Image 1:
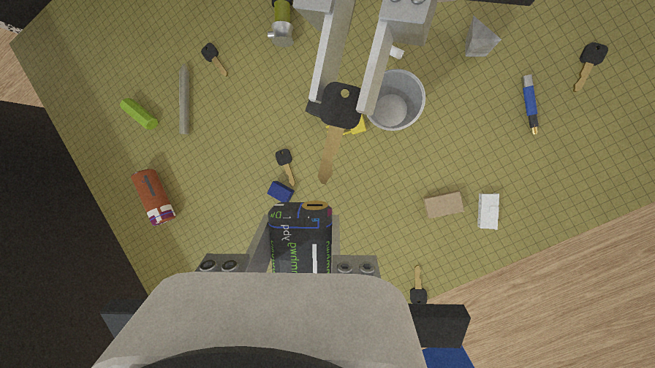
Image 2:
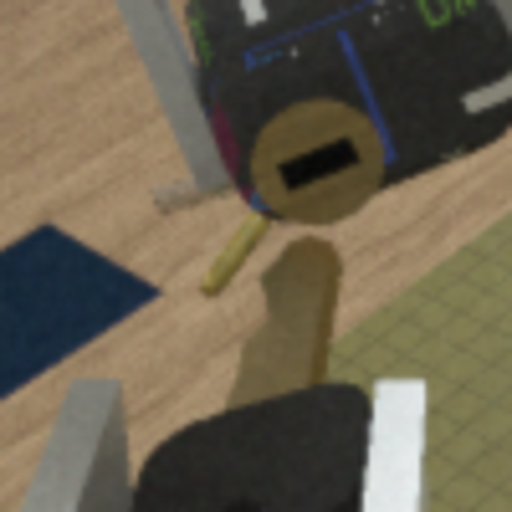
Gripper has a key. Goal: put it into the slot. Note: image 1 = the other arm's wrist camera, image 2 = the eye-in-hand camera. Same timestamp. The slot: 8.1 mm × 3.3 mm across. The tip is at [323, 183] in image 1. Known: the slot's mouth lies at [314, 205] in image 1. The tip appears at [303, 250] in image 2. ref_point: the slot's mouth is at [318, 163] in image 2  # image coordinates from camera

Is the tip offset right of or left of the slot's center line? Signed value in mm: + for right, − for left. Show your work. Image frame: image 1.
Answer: Tip at [323, 183], slot at [314, 205]
Gap along the axis ≈ 10.7 mm
Pushed straight in, it lands at [323, 202]
Its miss has a component of 8.9 px right
Scale that way ≈ 1.92 px/mm
Offset = 8.9 / 1.92 = 4.6 mm
=> 4.6

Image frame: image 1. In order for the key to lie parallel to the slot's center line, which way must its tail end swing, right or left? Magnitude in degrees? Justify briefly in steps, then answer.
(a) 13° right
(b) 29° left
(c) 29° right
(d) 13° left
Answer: Tip at [323, 183]
30 mm back along its center line: [337, 125]
If it were straight, that would be at [322, 123]
The difference has a component of 14.4 px right
At about 2.07 px/mm, that's 14.4 / 2.07 = 7.0 mm
Its tail end leans asin(7.0 / 30) = 13° that way, so its tip points left
=> d

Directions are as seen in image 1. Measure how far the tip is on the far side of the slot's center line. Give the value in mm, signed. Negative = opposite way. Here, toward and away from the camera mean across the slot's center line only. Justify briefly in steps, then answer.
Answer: Image 1: tip at [323, 183], slot at [314, 205]
Image 2: tip at [303, 250], slot at [318, 163]
Let g be the gap along the axis, d the offset away from image 1's camera, and s the offset to the right in image 1
s ≈ 4.7 mm
In image 1 it looks 11.1 mm out along the axis: 0.93 g + 0.36 d - 0.01 s = 11.1
In image 2 it looks 7.4 mm out along the axis: 0.37 g + 0.92 d + 0.1 s = 7.4
Solving: g = 10.7 mm, d = 3.2 mm
=> 3.2

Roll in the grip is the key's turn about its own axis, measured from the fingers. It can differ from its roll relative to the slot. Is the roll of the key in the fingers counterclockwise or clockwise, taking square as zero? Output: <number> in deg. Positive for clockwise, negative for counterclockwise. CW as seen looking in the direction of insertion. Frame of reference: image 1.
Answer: -20

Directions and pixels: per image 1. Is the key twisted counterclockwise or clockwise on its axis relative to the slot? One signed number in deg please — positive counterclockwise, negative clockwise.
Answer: 0
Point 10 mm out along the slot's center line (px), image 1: [314, 186]
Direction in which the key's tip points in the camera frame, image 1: [-0.23, 0.93, 0.28]
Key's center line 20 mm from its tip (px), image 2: [281, 359]
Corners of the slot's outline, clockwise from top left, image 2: [275, 165], [349, 134], [361, 162], [287, 192]
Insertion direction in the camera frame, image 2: [-0.20, -0.37, 0.91]
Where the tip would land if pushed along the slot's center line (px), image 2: [291, 210]

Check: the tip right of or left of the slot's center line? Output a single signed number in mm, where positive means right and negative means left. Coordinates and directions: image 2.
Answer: -4.2

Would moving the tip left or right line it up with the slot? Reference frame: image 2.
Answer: Right

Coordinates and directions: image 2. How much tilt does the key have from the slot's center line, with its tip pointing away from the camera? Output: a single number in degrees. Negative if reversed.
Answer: -1
